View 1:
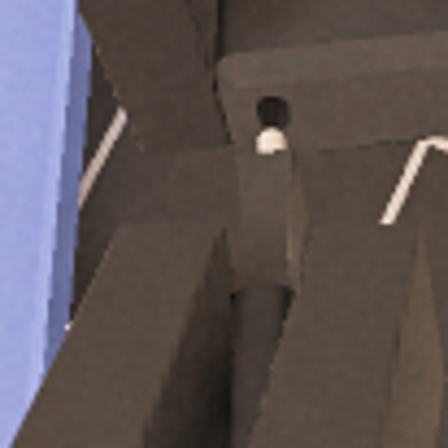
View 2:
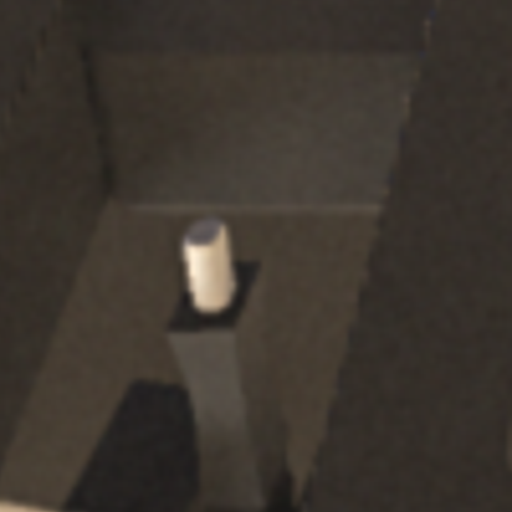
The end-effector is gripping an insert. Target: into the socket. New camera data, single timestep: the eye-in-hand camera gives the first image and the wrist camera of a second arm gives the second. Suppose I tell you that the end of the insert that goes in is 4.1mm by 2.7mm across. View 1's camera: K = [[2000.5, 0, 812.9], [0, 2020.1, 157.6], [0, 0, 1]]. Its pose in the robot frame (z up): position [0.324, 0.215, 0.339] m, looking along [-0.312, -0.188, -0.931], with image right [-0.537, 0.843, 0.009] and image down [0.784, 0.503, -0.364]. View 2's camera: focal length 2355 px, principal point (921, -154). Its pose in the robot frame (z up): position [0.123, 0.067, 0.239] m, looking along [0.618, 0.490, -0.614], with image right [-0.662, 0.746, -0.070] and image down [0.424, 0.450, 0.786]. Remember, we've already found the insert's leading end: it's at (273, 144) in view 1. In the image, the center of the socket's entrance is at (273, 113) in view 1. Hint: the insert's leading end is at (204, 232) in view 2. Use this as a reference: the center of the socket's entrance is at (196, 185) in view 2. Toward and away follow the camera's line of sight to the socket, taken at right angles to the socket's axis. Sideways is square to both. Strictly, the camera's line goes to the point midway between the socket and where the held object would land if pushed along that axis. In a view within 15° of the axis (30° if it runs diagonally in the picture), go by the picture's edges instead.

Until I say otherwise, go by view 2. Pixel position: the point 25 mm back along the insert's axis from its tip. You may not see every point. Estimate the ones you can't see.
(246, 475)
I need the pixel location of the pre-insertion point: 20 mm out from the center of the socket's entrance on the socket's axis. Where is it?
(229, 385)
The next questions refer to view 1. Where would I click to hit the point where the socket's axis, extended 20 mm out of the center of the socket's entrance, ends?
(270, 253)
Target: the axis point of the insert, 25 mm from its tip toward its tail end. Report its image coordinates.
(269, 328)
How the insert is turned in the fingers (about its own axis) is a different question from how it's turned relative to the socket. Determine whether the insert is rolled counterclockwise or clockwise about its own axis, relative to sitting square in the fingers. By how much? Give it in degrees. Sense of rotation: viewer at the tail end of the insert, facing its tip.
Hard to tell from this view: somewhere between 6 degrees clockwise and 28 degrees counterclockwise. I'd look again from closer, or from another side.
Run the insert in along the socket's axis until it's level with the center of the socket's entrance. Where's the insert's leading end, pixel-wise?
(273, 113)
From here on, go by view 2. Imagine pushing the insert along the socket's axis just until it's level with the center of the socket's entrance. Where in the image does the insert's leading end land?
(196, 184)
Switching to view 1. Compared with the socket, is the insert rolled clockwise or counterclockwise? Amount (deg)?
Can't tell exactly from this view: somewhere between 27 degrees clockwise and 7 degrees counterclockwise. I'd look again from closer, or from another side.
